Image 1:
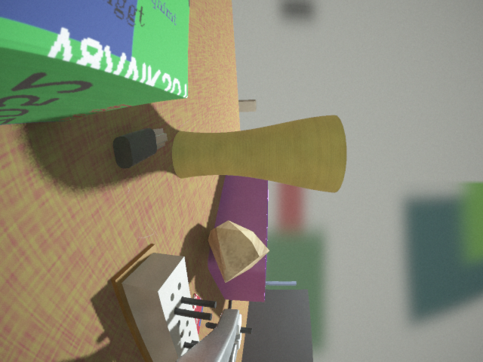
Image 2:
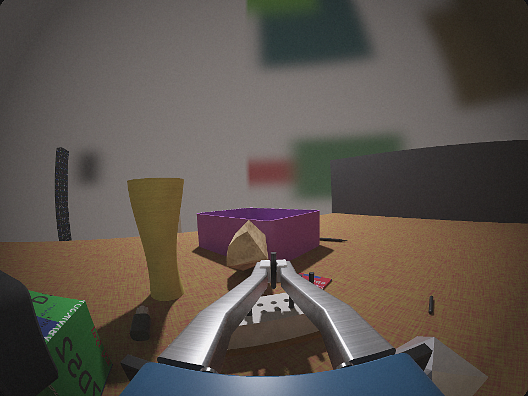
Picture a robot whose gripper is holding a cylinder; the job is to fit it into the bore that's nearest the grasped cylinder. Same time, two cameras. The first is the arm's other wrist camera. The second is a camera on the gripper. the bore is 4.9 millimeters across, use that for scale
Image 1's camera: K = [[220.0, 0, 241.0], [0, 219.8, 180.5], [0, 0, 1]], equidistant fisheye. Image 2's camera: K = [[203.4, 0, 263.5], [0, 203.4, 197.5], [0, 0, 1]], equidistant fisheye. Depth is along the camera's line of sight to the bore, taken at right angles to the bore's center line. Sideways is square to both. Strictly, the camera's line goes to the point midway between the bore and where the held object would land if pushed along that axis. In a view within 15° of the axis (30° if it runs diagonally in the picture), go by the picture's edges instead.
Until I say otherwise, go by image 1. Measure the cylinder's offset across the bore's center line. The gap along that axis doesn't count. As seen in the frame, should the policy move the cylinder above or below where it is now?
Below
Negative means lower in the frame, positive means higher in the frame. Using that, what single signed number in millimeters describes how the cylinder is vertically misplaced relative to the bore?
+1.4 mm
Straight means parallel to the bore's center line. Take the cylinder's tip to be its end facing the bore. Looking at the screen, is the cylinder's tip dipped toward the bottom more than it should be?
No
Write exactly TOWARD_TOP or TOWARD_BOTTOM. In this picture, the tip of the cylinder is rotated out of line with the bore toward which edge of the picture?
TOWARD_TOP
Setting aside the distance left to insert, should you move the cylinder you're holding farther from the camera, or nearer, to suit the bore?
Nearer
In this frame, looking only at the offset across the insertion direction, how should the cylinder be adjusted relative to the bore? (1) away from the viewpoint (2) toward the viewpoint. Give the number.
2
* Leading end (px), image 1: (205, 324)
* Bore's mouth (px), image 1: (187, 323)
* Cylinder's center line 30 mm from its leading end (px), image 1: (250, 330)
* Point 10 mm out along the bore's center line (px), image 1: (201, 325)
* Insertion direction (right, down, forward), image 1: [-0.99, 0.00, 0.13]
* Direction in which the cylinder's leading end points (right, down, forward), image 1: [-0.98, -0.01, 0.18]
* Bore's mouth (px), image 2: (273, 302)
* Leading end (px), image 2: (273, 288)
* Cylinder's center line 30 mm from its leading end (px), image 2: (273, 254)
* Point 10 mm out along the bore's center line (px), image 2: (273, 292)
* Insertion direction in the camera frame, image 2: [0.03, 1.00, 0.03]
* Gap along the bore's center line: 11.8 mm
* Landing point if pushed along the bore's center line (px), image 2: (273, 300)
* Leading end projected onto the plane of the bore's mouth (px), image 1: (188, 321)
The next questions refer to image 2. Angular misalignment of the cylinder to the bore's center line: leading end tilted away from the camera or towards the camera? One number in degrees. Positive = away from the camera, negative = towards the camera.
3
